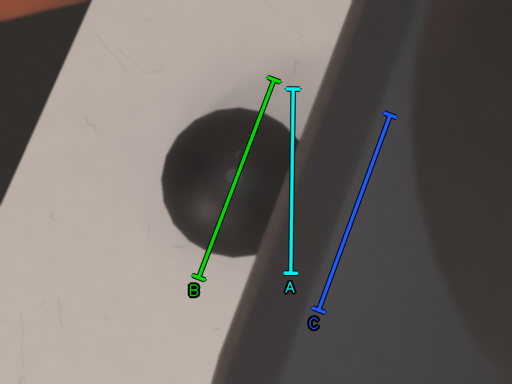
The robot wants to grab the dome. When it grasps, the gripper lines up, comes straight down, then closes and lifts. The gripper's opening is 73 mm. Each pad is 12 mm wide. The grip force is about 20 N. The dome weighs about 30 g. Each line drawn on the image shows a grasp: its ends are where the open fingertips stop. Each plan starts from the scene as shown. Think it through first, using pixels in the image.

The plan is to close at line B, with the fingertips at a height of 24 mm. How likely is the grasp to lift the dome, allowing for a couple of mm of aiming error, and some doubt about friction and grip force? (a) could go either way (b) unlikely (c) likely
Open fingertips: (198, 277) and (274, 79)
Way in: clear.
The fingers overlap it by 4 mm from their tips.
They meet a corner or a slope.
That's too steep for friction to hold.
Answer: b

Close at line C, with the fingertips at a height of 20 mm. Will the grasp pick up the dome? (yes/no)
Open fingertips: (318, 310) and (390, 115)
Way in: clear.
Between the pads: nothing. They close 17 mm to the side of it.
Answer: no
